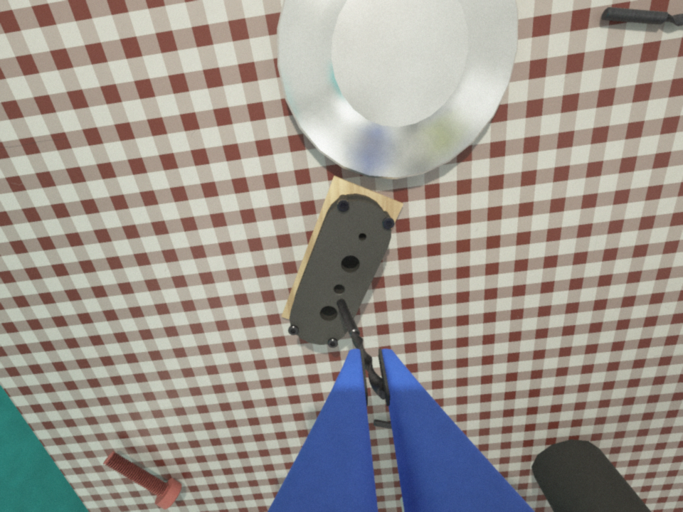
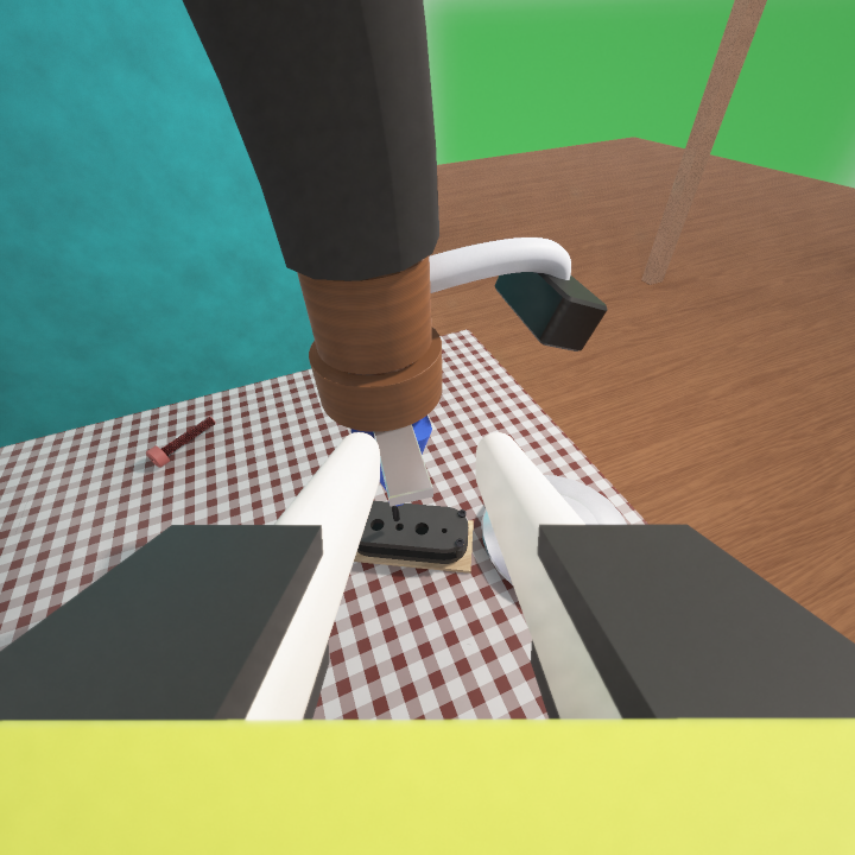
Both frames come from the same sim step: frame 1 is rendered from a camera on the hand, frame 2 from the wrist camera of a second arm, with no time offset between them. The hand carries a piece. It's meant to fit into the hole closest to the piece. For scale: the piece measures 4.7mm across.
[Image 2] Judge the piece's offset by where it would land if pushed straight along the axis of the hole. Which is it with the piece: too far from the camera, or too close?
Too close to the camera, 0.9 mm.
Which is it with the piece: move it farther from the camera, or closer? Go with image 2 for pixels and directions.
Move it farther from the camera, 0.9 mm.
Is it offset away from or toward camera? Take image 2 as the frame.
Toward
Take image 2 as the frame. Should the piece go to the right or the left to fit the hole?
It should go to the right.
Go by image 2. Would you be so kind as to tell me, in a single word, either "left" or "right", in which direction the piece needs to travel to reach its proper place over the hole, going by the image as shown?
right
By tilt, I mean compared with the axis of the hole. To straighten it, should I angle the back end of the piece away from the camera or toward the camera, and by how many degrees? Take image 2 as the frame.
Away from the camera, 13 degrees
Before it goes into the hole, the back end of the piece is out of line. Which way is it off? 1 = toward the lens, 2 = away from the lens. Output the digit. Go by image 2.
1
